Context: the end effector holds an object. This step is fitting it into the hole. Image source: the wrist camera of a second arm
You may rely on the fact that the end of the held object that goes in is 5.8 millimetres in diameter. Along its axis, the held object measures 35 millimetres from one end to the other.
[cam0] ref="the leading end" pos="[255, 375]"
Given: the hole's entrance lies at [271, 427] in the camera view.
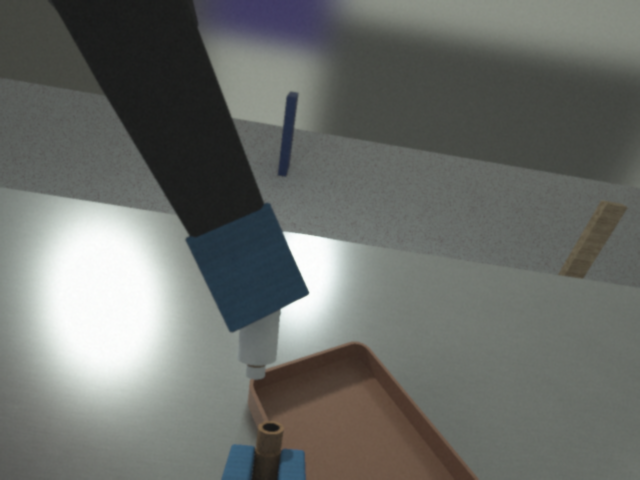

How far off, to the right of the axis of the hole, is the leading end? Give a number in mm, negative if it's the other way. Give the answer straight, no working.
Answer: -7.2
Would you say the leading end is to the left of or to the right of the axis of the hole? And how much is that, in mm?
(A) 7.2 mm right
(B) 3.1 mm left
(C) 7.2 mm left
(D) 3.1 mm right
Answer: C
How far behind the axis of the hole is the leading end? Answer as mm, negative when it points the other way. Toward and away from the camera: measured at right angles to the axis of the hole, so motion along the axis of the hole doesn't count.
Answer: -13.8
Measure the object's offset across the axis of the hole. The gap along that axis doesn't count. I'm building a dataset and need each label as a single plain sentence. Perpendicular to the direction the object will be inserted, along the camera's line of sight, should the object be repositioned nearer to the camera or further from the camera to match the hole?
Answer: It should be repositioned further from the camera.
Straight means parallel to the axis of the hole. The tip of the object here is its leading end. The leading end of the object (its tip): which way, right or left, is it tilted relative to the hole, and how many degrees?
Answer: Right, 2°
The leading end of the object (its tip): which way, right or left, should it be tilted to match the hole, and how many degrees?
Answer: Left, 2°
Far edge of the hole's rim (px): [271, 422]
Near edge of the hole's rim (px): [270, 432]
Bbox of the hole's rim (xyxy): [262, 422, 279, 432]
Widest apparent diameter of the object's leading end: 19 px
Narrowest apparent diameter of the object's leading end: 7 px
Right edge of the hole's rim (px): [279, 428]
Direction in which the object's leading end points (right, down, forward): [-0.09, 1.00, -0.01]
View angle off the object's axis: 69°
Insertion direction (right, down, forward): [-0.13, 0.99, 0.00]
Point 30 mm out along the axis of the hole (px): [282, 340]
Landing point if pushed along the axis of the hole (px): [245, 448]
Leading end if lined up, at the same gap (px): [279, 362]
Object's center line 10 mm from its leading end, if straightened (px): [259, 343]
